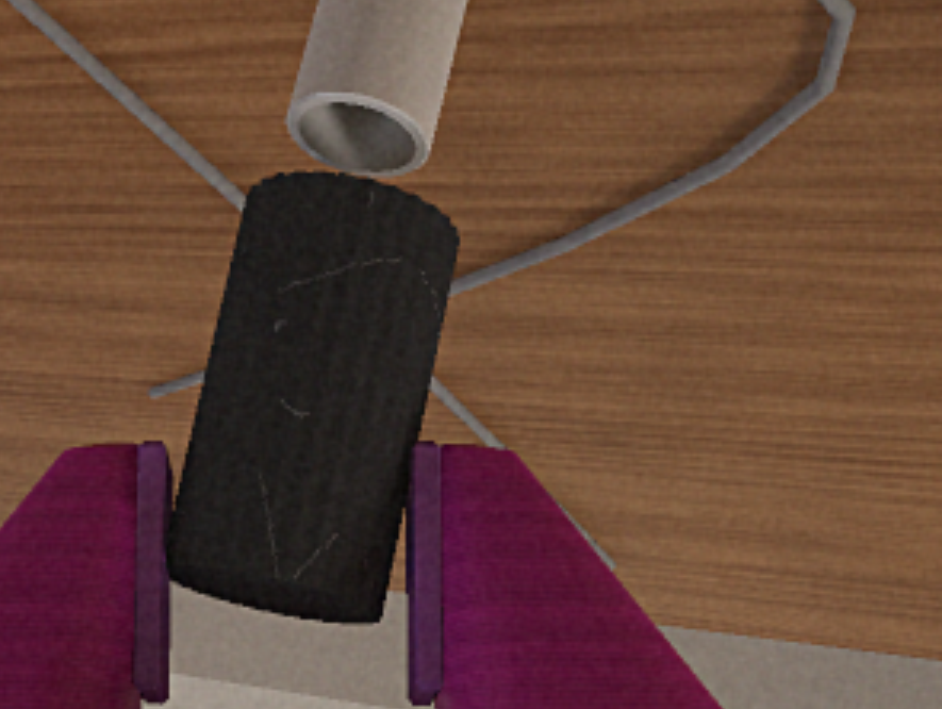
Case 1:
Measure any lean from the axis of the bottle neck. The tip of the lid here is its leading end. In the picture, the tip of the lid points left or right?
left
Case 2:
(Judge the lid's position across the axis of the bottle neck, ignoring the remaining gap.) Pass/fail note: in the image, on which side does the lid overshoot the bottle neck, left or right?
Right
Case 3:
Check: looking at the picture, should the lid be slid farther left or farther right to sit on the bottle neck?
Farther left
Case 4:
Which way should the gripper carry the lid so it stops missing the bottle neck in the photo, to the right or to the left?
It should carry it to the left.
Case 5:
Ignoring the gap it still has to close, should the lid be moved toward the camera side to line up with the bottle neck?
Yes
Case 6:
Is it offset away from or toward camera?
Away
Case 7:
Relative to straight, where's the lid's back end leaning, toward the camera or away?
It's leaning away from the camera.
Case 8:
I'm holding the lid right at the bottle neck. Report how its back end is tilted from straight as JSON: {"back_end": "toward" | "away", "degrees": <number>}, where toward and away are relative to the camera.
{"back_end": "away", "degrees": 5}
